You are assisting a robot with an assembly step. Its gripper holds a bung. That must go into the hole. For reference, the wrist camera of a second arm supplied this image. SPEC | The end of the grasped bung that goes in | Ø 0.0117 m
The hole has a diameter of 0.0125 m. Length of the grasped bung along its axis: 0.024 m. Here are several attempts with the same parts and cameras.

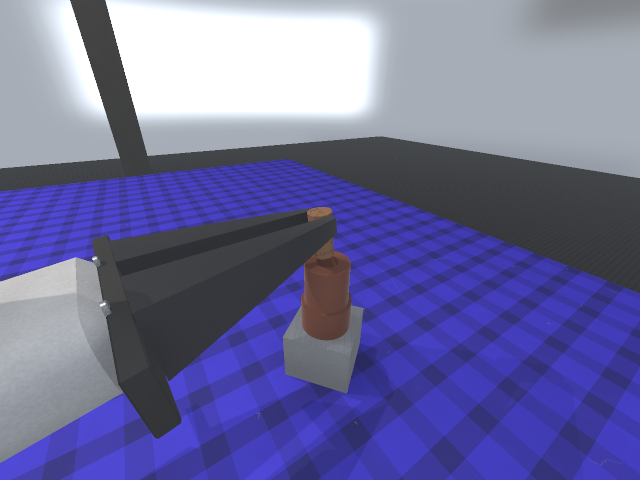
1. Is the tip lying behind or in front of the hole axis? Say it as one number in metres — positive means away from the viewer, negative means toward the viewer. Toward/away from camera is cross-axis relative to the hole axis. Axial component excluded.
0.0007

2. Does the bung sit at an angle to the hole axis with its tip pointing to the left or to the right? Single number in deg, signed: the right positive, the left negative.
6

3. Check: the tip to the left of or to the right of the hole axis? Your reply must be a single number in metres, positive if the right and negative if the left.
-0.0020

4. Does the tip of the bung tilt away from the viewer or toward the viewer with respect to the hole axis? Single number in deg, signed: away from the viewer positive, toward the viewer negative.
1

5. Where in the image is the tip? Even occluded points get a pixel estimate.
(323,253)

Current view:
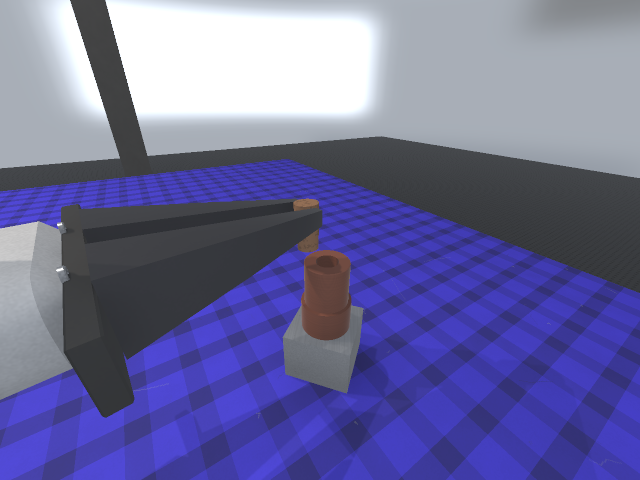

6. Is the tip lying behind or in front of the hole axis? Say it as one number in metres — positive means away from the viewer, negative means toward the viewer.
-0.0007

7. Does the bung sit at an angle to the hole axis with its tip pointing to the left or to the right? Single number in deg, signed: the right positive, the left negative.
2

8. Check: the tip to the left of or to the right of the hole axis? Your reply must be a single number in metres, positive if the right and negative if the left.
-0.0102

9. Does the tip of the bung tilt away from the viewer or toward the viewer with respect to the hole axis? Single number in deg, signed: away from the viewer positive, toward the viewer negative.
-2

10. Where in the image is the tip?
(308,247)

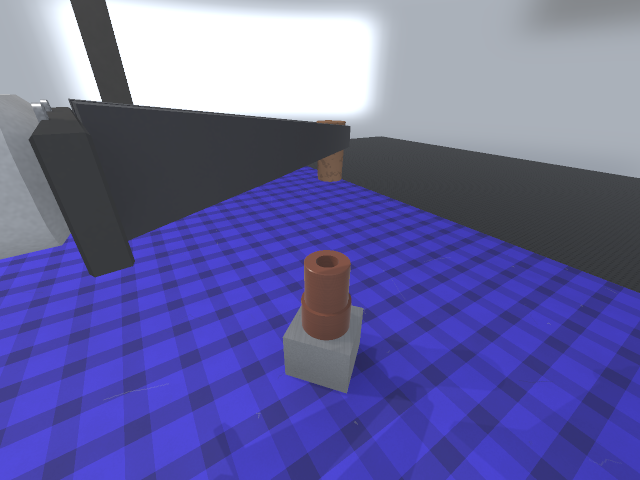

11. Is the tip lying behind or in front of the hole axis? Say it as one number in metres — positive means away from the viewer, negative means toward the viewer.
0.0000

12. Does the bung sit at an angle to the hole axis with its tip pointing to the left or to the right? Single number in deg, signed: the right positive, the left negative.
0

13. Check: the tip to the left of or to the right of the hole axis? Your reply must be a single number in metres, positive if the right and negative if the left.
0.0000

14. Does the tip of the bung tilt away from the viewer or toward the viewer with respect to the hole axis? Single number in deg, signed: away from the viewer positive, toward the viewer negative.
0

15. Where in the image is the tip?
(329,178)

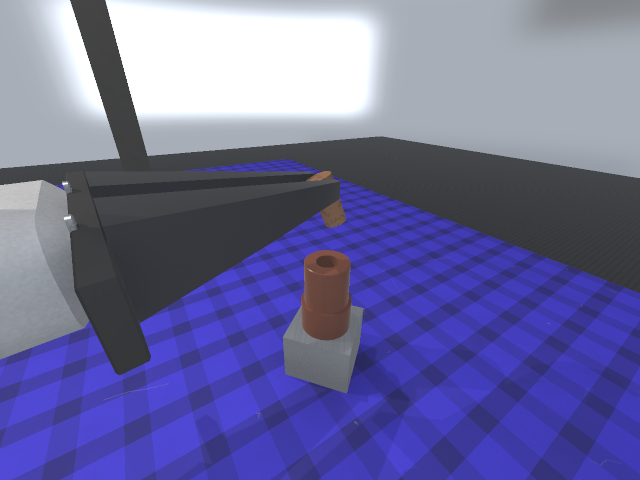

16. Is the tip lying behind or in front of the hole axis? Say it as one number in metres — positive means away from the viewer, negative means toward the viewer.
0.0007

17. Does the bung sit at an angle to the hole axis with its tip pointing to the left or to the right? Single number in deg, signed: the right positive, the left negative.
21

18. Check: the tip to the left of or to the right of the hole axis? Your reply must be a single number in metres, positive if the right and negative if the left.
0.0037

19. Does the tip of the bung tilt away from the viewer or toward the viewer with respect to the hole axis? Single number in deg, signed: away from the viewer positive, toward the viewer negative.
3

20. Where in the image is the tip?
(335,221)

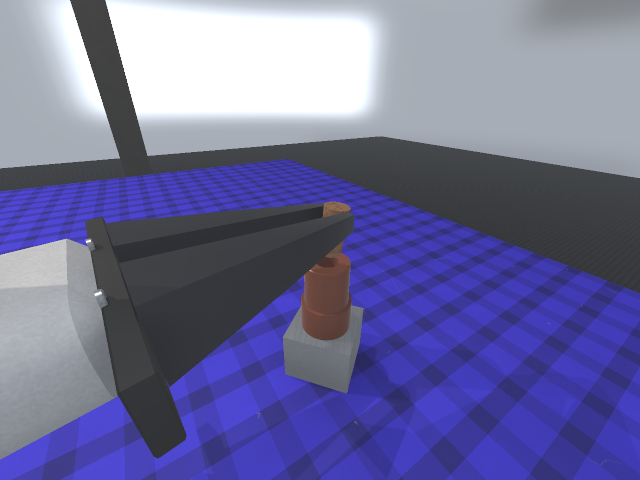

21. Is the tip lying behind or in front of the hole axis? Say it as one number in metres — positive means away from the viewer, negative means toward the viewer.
-0.0071

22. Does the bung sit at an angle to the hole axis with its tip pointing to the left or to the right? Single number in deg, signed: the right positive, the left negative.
-6

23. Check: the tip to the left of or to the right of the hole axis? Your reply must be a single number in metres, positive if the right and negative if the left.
0.0012

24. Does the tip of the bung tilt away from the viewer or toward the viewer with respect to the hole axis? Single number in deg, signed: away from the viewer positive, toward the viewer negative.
-1

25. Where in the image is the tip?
(330,252)

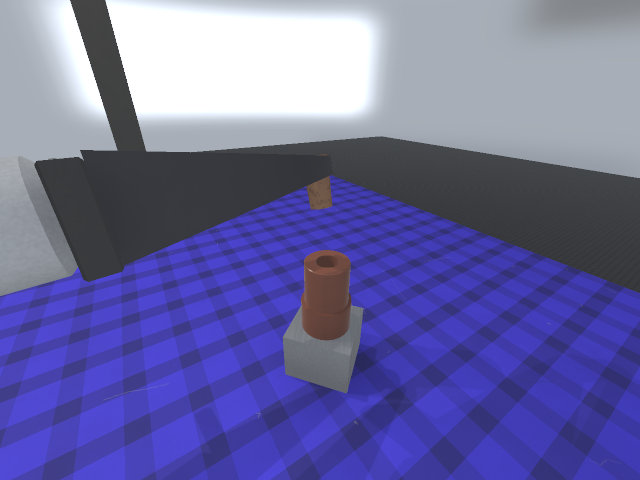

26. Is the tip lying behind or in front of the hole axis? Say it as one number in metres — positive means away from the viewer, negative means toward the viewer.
0.0016

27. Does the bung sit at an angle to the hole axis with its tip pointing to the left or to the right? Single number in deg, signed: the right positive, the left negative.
9

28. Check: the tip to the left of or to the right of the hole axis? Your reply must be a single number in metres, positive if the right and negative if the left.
-0.0035

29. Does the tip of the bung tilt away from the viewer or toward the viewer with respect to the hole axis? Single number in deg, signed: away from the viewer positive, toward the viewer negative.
-10

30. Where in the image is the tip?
(321,207)

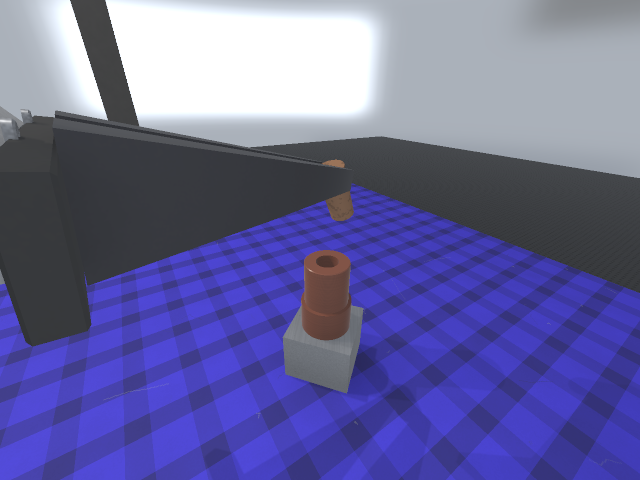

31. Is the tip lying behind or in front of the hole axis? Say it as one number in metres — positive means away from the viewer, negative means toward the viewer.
-0.0058

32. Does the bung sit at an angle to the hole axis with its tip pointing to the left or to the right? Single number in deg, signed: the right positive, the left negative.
15

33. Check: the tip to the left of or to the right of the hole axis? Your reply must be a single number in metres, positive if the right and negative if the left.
0.0066

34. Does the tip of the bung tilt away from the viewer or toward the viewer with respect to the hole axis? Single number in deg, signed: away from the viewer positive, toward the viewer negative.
16

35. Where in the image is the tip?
(342,213)

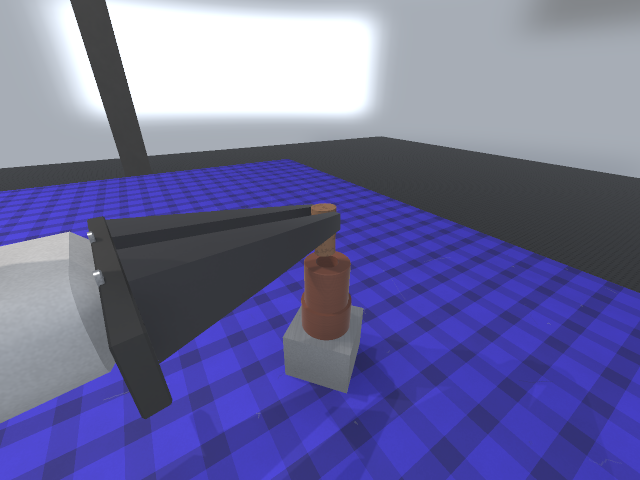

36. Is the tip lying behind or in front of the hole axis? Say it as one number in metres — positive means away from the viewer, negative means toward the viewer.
-0.0013

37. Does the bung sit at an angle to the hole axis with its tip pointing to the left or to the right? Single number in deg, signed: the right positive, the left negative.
3

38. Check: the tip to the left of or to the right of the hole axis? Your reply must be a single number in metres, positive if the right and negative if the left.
-0.0014

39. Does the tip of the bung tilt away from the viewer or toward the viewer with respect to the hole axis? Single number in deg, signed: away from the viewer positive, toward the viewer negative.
-3

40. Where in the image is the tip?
(324,251)
